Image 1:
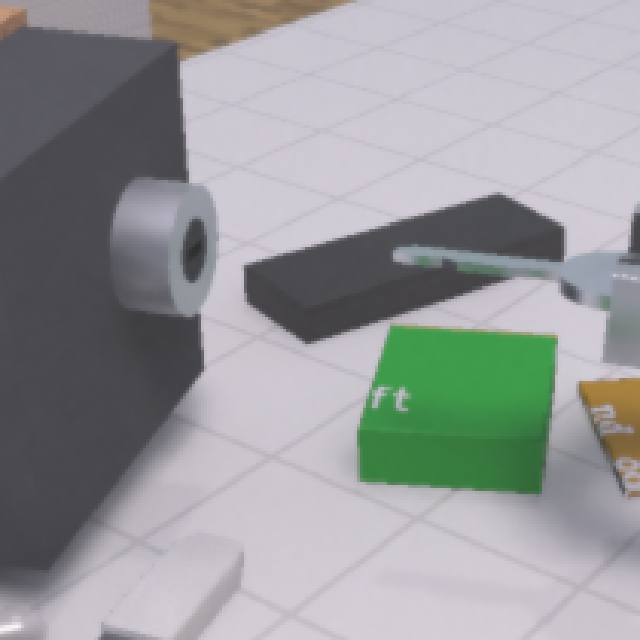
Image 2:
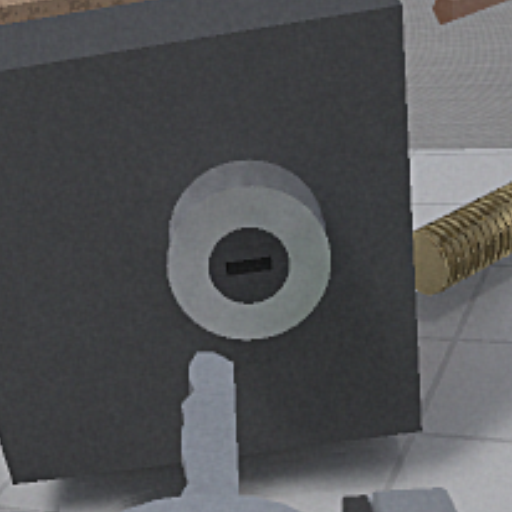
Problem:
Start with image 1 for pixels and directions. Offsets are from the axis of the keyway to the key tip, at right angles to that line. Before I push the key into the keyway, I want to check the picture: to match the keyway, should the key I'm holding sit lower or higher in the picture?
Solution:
lower
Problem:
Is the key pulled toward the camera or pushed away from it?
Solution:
pulled
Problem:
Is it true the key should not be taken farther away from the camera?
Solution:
No
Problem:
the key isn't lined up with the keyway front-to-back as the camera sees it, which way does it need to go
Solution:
back, away from the camera
